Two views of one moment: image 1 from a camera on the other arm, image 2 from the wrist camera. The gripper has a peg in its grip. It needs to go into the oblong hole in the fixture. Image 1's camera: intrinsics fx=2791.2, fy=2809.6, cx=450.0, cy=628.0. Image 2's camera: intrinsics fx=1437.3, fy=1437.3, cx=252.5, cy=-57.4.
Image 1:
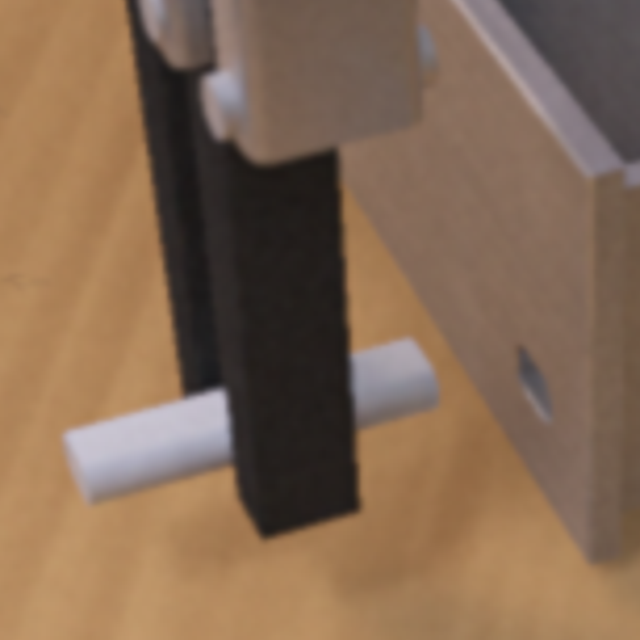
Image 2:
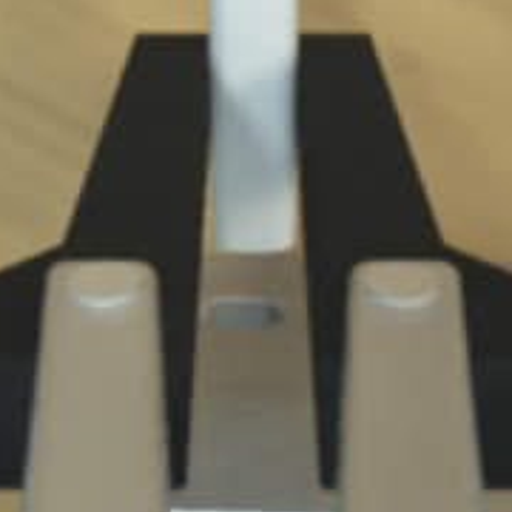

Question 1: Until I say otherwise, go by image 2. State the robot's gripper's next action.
Shift the peg 1 mm left and 4 mm away from the camera. Then guide it straight in.

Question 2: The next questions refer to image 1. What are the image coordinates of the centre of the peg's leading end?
(423, 373)

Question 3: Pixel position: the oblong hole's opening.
(533, 383)

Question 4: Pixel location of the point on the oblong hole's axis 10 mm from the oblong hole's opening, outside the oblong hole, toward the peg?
(432, 411)

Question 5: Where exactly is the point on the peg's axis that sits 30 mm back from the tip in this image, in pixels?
(105, 461)

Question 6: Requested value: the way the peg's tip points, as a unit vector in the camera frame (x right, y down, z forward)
[0.93, -0.28, 0.26]

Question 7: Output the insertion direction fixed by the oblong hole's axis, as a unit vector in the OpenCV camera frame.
[0.93, -0.27, 0.24]

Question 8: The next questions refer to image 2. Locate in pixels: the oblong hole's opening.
(243, 311)

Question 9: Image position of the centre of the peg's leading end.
(253, 239)

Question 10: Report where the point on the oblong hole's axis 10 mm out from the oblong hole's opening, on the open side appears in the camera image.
(244, 223)

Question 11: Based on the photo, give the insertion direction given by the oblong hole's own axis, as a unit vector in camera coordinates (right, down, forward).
[-0.02, 0.95, 0.30]

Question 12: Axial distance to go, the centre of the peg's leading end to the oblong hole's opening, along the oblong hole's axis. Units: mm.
10 mm

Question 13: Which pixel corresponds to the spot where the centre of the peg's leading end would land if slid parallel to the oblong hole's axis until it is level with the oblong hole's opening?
(251, 332)

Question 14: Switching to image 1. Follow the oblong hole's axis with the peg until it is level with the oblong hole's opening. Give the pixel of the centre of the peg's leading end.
(529, 345)
